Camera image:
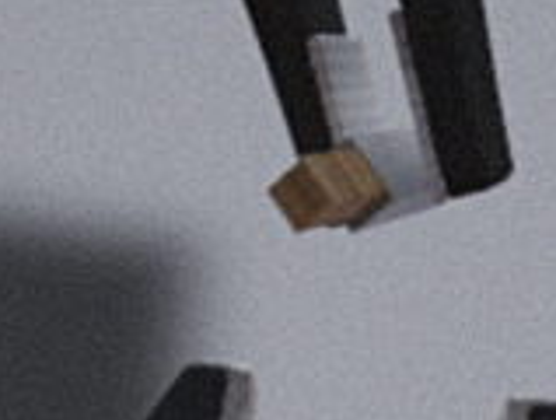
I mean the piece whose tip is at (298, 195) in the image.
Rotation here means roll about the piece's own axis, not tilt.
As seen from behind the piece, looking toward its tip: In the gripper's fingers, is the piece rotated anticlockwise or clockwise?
Clockwise
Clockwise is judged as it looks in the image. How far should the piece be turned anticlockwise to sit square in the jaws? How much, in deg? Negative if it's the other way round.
-23
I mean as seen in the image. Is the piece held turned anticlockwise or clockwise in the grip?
Anticlockwise
